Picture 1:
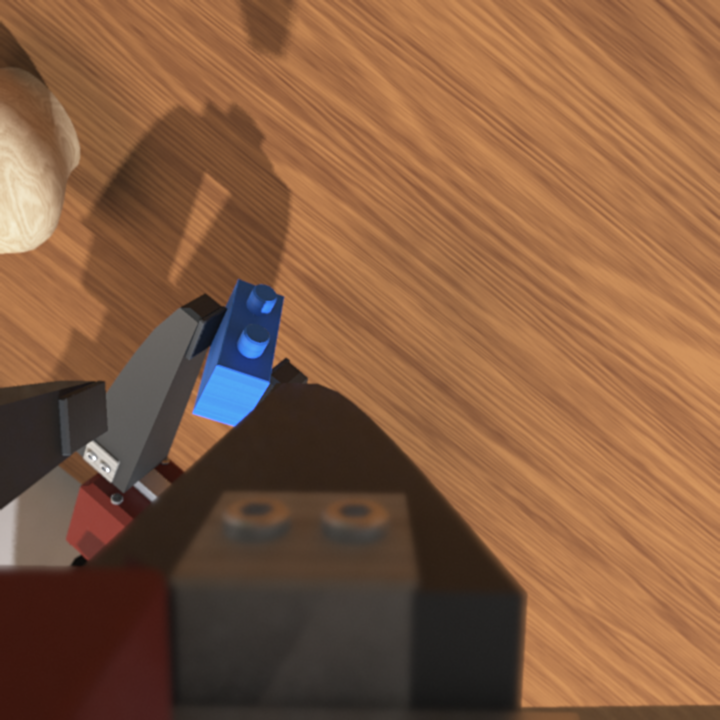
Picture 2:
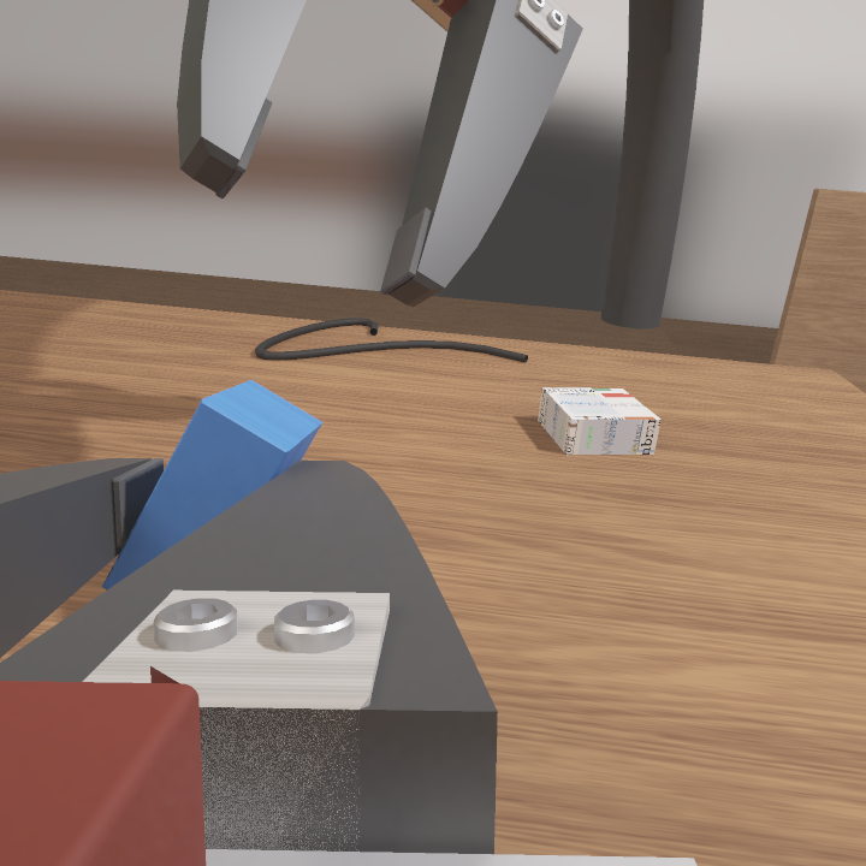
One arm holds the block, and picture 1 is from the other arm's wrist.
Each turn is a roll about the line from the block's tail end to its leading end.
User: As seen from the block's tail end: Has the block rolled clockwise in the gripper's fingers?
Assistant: yes

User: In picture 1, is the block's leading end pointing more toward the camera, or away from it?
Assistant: toward
